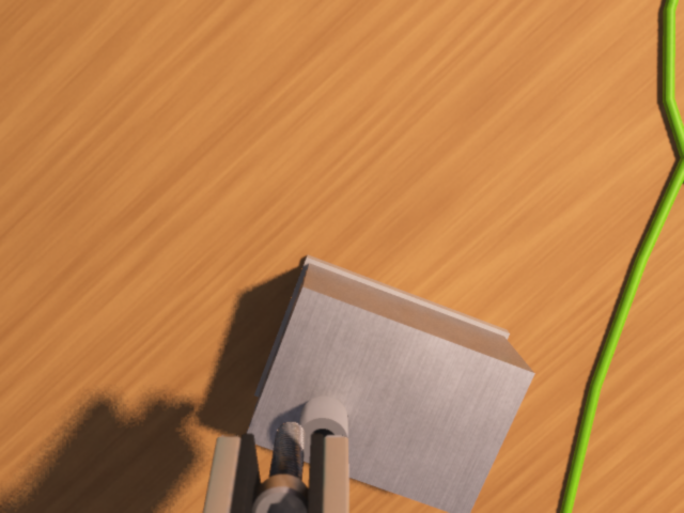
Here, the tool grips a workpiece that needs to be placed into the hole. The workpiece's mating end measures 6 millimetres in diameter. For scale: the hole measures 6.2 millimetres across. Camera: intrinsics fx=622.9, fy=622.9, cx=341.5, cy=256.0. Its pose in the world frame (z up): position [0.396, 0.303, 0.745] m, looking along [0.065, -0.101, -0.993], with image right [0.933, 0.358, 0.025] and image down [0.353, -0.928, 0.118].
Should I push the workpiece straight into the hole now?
No. Shift the workpiece 6.8 mm right and 5.4 mm away from the camera. Then slide it straight in.
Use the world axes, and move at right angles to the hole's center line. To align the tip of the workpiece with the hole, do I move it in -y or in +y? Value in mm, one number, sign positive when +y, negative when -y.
-3.6
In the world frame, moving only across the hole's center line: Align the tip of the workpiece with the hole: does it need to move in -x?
No
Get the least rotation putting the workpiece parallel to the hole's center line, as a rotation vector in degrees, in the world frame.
[1, -1, 0]
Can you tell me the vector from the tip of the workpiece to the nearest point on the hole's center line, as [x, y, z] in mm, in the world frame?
[7.9, -3.6, -0.3]
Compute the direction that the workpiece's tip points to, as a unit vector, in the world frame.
[-0.02, 0.05, -1.00]
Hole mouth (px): (322, 441)
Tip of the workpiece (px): (290, 435)
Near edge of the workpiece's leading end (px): (291, 421)
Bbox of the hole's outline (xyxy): [308, 428, 336, 454]
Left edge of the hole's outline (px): (308, 440)
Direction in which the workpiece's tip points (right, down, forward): [-0.03, -0.17, 0.98]
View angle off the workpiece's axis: 26°
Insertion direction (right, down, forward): [0.00, -0.18, 0.98]
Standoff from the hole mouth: 9.2 mm
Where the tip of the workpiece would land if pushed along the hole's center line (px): (293, 415)
